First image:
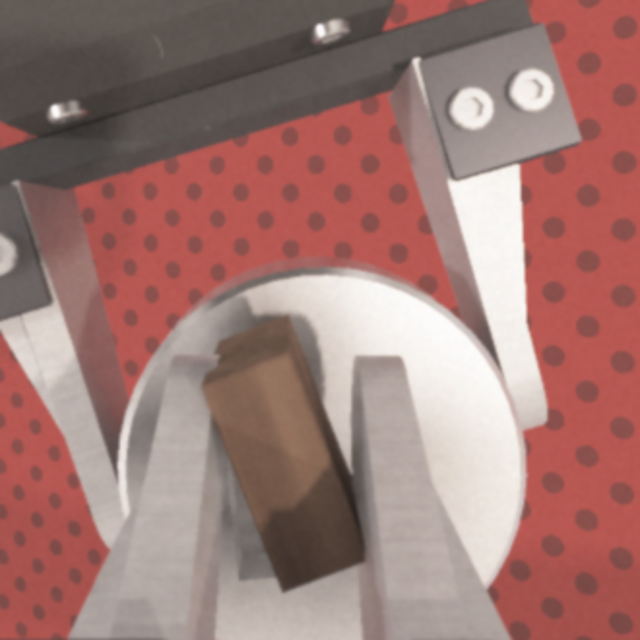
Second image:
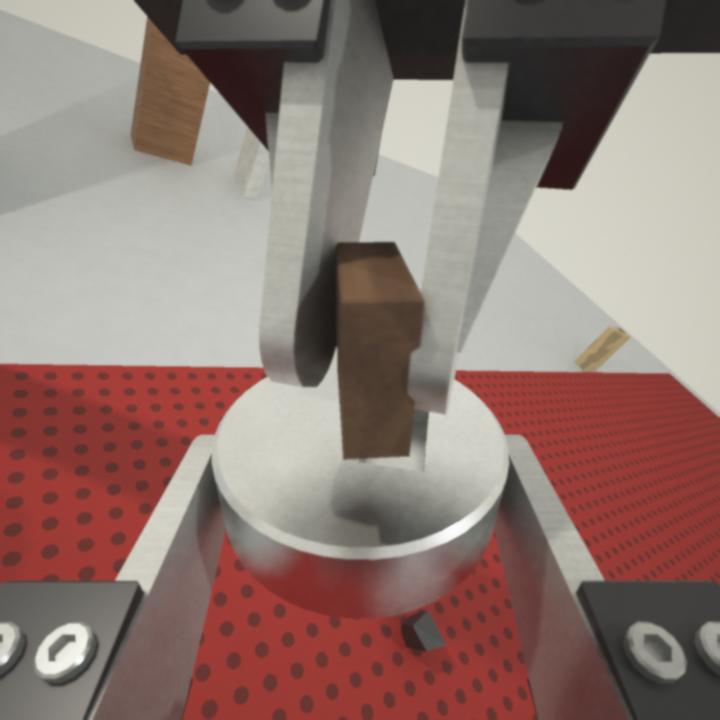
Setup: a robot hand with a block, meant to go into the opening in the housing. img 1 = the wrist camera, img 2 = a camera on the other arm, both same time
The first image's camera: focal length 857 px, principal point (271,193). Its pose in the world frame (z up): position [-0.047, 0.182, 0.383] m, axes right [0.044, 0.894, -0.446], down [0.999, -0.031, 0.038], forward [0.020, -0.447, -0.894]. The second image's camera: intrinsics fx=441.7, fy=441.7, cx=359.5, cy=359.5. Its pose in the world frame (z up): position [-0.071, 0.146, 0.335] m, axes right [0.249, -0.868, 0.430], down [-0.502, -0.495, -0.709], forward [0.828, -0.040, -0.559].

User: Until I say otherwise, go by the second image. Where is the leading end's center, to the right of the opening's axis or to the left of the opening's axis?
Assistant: left
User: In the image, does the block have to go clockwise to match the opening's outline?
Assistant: Yes.
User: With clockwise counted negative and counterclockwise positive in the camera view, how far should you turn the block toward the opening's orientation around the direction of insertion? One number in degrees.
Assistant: -15°
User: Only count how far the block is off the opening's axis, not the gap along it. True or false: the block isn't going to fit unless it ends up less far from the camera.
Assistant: False
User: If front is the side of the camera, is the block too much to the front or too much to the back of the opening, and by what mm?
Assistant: Too much to the front, 14 mm.
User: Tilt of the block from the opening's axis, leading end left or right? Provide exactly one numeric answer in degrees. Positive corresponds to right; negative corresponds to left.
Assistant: 0
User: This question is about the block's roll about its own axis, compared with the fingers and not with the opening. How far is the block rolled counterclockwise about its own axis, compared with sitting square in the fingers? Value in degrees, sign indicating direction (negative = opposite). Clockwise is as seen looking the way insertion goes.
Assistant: 21
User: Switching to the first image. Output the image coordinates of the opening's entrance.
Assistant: (271,492)
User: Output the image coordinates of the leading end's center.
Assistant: (285,407)
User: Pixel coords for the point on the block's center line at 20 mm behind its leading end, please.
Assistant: (285,466)
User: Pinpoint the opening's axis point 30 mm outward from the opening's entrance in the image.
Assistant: (265,606)
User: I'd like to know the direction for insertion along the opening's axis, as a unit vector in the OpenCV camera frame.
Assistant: [0.02, -0.02, 1.00]
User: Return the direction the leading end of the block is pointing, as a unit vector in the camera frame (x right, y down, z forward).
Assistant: [0.02, -0.02, 1.00]
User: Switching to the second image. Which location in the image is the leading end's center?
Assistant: (368,411)
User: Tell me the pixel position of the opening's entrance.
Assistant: (398,424)
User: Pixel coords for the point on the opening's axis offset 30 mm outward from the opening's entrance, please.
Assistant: (409,273)
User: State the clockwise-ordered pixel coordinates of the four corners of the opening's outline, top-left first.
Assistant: (378,387), (431,393), (423,471), (358,462)
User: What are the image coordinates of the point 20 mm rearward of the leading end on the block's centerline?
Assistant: (372,282)
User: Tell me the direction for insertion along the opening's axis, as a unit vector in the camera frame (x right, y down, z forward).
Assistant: [-0.01, 0.85, 0.52]
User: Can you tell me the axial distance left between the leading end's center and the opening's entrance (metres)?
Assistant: 0.014 m
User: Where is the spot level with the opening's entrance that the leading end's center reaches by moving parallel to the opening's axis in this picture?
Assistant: (366,478)
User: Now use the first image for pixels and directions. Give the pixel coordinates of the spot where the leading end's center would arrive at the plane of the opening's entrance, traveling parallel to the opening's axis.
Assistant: (285,379)
